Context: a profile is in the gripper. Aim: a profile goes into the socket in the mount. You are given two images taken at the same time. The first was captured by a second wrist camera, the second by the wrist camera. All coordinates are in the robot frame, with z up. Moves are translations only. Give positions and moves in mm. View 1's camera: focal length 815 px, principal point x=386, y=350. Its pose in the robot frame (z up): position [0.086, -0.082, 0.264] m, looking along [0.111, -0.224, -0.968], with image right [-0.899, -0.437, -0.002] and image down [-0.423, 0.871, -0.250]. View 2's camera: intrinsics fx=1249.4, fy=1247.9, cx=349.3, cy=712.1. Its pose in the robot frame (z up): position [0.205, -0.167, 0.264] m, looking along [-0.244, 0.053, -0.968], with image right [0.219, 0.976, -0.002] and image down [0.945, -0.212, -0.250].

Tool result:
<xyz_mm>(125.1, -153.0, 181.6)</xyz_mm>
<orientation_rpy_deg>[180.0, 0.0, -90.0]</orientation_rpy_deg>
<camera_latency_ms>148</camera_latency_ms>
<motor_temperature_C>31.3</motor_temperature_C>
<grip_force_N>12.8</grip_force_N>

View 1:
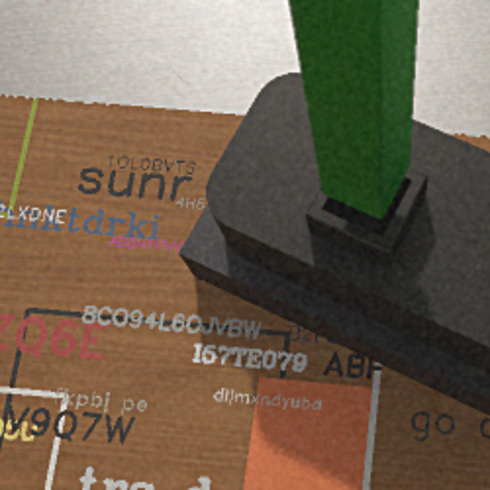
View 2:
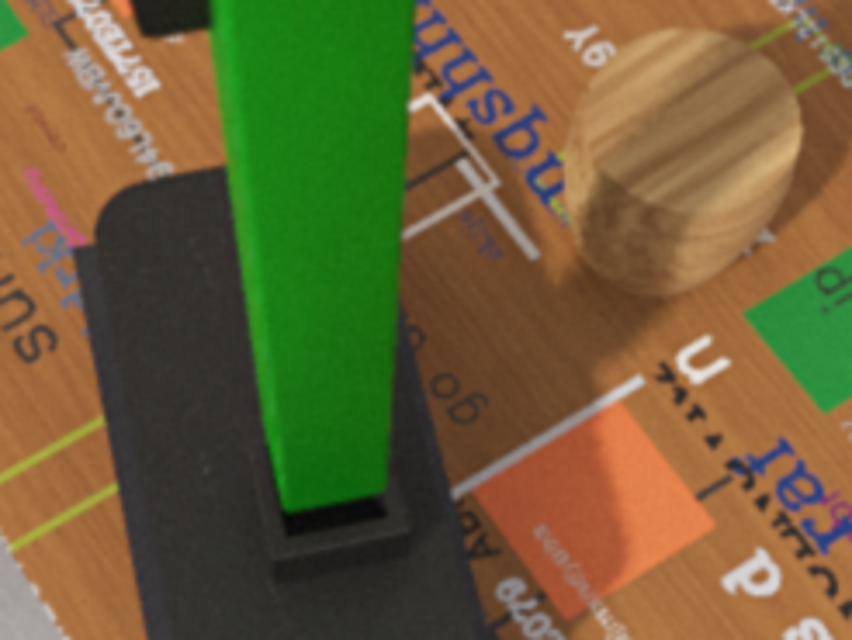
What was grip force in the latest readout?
12.8 N
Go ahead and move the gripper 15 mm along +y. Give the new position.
(125.1, -138.0, 181.6)
